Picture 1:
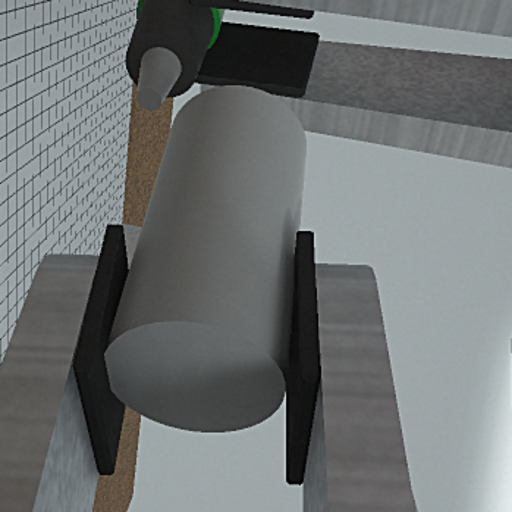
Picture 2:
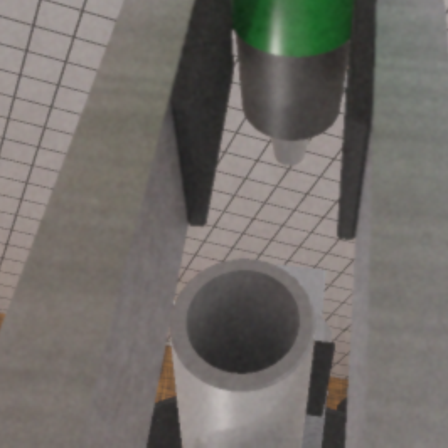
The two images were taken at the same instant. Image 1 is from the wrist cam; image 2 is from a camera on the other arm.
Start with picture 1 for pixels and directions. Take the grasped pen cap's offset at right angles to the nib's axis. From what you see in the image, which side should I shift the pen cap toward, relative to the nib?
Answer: The left
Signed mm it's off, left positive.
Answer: -10.7 mm
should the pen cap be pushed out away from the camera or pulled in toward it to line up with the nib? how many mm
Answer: pushed out away from the camera, 6.1 mm
